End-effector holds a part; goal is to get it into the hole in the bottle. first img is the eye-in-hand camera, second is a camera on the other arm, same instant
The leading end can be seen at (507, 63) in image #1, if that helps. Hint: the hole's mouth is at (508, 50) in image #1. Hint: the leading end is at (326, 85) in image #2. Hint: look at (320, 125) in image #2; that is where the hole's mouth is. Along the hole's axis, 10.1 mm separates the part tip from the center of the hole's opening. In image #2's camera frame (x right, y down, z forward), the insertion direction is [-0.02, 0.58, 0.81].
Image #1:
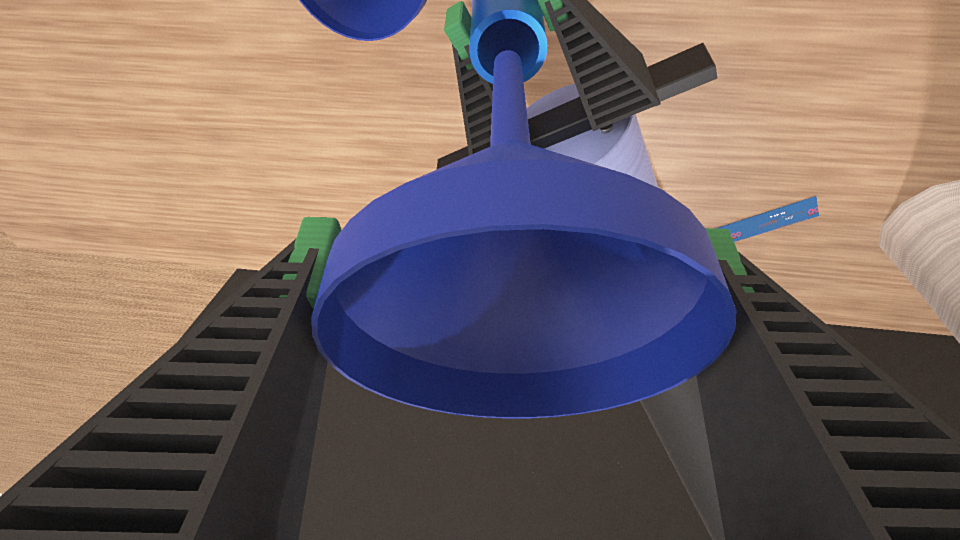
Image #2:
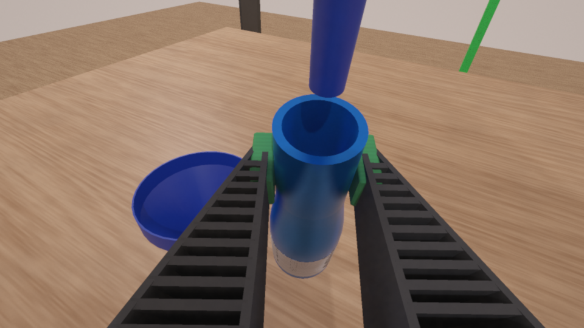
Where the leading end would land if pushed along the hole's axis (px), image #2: (321, 120)
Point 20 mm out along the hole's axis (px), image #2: (331, 45)
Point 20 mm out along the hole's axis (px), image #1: (509, 90)
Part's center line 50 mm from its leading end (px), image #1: (511, 193)

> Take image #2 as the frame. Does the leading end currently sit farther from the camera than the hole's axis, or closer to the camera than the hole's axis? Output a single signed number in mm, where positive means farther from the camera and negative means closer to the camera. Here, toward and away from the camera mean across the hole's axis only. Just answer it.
1.8
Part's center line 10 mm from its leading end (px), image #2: (333, 39)
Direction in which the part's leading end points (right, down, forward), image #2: [-0.02, 0.58, 0.81]
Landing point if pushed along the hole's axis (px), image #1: (506, 44)

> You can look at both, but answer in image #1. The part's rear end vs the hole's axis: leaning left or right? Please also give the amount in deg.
0°
